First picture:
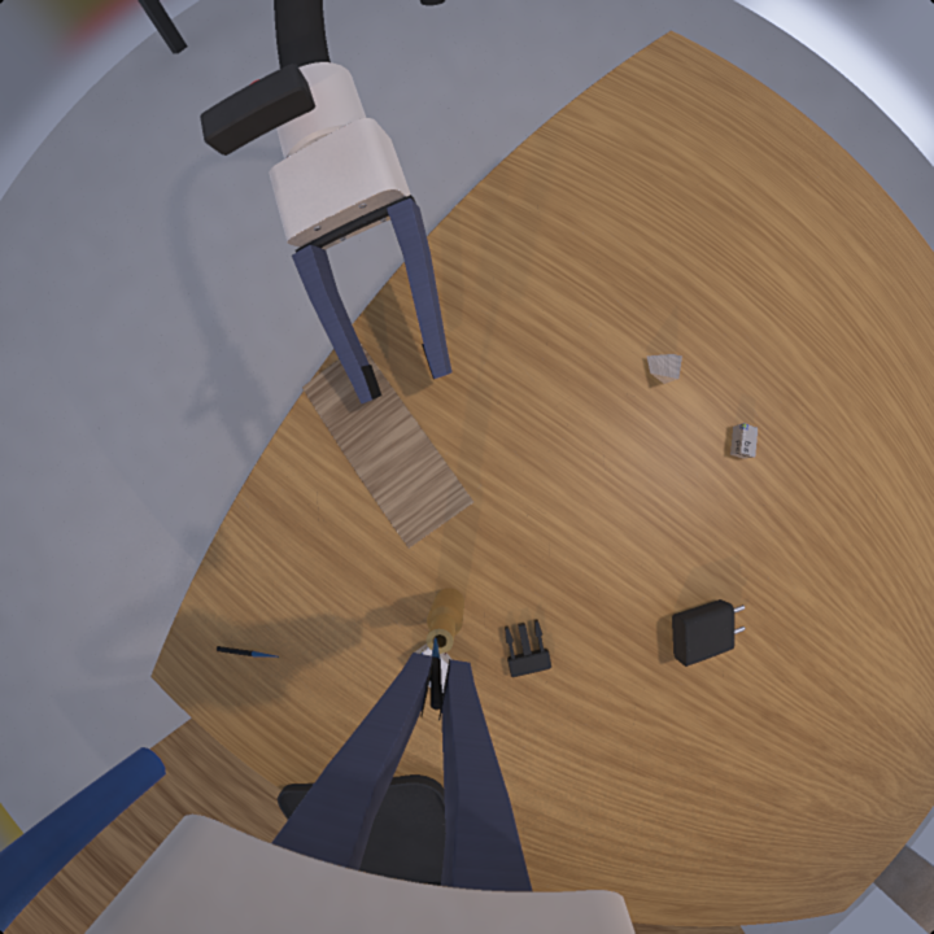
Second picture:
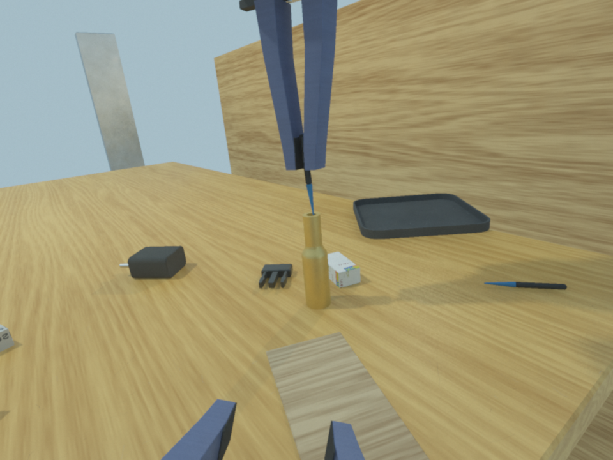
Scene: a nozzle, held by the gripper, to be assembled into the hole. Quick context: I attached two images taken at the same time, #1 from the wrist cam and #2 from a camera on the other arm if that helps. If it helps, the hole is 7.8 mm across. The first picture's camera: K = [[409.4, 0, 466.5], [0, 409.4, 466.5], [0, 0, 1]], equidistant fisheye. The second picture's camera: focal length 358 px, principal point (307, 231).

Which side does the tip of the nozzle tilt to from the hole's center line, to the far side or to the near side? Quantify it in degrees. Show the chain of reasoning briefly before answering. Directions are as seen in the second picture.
If it were straight, the nozzle would be seen about 73° from end-on
It's seen about 81° from end-on
Its back end leans 81 - 73 = 8° to the far side, so its tip points to the near side
=> 8° to the near side
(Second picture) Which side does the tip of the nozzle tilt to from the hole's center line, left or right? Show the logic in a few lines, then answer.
Tip at (313, 214)
50 mm back along its center line: (304, 151)
If it were straight, that would be at (308, 151)
The difference has a component of 3.8 px left
At about 1.31 px/mm, that's 3.8 / 1.31 = 2.9 mm
Its back end leans asin(2.9 / 50) = 3° that way, so its tip points right
=> right
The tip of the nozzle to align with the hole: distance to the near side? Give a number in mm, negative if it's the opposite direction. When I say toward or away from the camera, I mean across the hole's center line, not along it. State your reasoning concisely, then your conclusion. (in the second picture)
The second picture: tip at (313, 214), hole at (311, 214)
The first picture: tip at (435, 638), hole at (439, 641)
Let g be the gap along the axis, d the offset away from the second picture's camera, and s the offset to the right in the second picture
s ≈ 1.7 mm
In the second picture it looks -0.4 mm out along the axis: 0.96 g + 0.28 d = -0.4
In the first picture it looks -0.8 mm out along the axis: 0.36 g + 0.79 d + 0.5 s = -0.8
Solving: g = 0.2 mm, d = -2.2 mm
=> -2.2
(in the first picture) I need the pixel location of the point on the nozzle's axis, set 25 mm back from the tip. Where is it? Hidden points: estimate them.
(435, 661)
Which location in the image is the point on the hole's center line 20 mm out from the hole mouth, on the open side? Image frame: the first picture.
(436, 655)
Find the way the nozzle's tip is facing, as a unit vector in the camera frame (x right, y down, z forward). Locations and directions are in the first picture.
[-0.08, -0.04, 1.00]
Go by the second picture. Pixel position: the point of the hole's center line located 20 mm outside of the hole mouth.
(309, 190)
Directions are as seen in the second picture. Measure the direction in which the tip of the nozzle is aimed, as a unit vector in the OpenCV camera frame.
[0.14, 0.97, 0.20]
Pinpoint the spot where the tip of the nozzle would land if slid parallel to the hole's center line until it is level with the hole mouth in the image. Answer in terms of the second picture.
(313, 215)
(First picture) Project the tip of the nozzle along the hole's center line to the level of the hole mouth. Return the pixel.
(435, 638)
